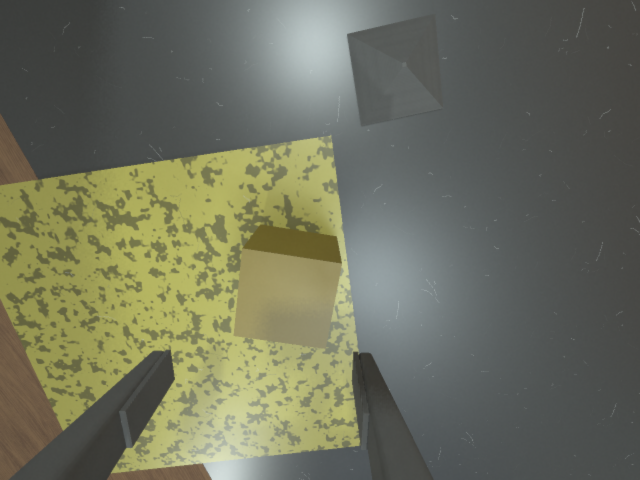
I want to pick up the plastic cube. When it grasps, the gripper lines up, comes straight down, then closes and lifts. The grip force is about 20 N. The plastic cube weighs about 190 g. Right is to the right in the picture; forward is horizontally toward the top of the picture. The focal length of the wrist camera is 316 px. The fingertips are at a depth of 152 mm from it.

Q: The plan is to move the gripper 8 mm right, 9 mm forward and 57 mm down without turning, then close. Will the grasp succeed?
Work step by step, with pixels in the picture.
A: Open fingertips: (223, 294) and (357, 295)
Their height above the table: 49 mm
Way in: clear.
The fingers overlap it by 10 mm from their tips.
Width at the pads: 61 mm
Once gripped, the pads press on it about 10° from head-on.
Weight: about 190 g
Center of mass: (290, 281), 1 mm horizontally from the middle of where it's gripped
The pads can hold that.
Answer: Yes.
